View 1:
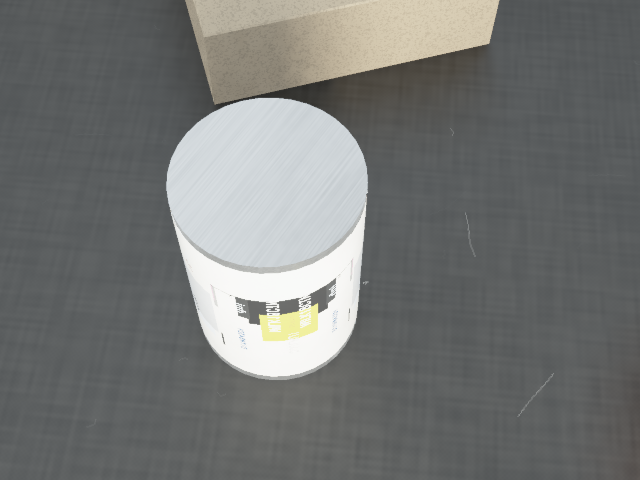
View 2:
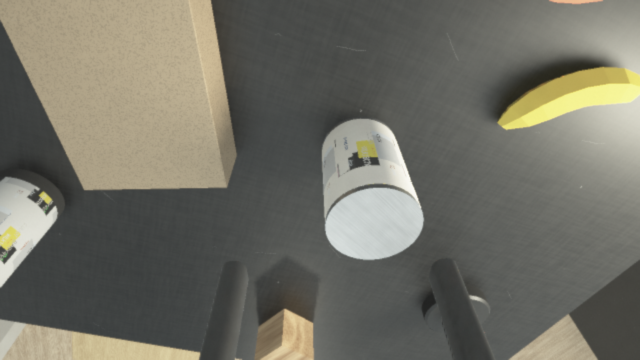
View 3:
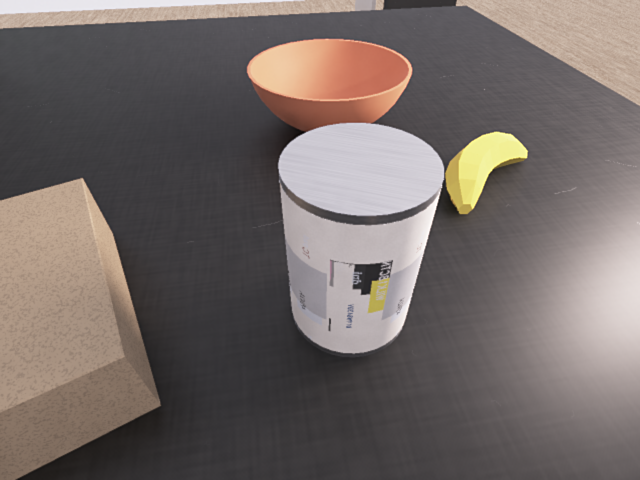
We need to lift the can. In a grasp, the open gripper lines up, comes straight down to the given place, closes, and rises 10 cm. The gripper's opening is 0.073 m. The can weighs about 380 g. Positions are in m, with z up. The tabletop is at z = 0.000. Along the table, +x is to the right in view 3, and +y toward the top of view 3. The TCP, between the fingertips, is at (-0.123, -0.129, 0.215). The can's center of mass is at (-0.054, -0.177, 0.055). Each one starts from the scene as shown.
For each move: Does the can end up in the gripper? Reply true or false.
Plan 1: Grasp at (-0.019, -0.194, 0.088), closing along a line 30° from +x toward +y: false
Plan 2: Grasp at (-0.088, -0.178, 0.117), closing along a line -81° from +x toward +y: false
